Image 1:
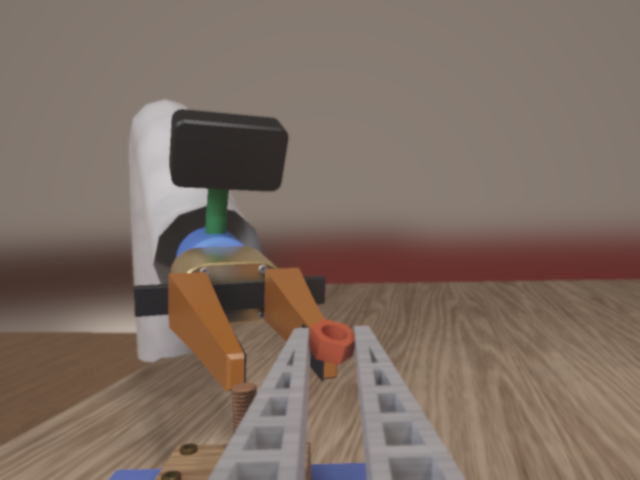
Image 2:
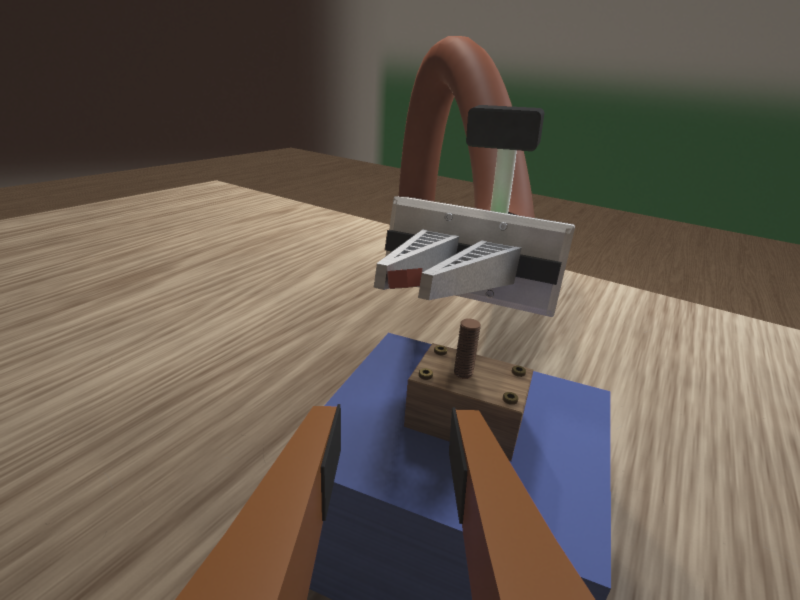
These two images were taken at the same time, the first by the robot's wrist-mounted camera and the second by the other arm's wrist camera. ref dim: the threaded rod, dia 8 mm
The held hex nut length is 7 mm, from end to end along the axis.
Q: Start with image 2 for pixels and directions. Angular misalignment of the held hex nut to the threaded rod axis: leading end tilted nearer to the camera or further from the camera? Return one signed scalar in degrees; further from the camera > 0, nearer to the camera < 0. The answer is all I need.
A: -22
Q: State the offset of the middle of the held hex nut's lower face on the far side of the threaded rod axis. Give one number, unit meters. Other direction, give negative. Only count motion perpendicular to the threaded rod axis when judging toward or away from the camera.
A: 0.0054
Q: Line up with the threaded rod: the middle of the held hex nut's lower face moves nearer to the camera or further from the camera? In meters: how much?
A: Nearer, 0.0054 m
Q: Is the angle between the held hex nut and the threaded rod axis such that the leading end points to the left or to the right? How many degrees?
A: Right, 11°
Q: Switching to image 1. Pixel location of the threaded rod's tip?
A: (244, 386)
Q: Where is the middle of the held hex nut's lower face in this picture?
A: (329, 351)
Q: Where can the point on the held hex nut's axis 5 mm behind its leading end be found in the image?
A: (333, 337)
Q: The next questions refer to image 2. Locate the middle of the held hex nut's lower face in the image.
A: (406, 287)
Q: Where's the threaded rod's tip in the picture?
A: (470, 323)
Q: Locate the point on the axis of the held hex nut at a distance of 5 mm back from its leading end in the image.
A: (404, 274)
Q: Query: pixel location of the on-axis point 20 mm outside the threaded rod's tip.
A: (477, 274)
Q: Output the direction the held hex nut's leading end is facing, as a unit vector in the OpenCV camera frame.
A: [0.09, 0.99, 0.07]
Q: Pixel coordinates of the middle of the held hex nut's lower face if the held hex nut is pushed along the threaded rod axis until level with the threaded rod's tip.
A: (404, 309)
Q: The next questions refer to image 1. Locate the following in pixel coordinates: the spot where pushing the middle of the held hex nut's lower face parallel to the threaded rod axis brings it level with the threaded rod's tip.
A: (330, 381)
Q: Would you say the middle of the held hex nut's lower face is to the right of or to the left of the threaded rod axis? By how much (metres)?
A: Right, 0.0265 m
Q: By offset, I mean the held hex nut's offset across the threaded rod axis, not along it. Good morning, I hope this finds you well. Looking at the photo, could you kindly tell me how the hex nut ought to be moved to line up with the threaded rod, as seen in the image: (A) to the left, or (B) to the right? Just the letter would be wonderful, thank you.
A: A
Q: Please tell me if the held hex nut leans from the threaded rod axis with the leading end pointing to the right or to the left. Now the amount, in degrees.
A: Left, 14°
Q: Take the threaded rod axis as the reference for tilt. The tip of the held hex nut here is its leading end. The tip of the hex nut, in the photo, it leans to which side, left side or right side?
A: left
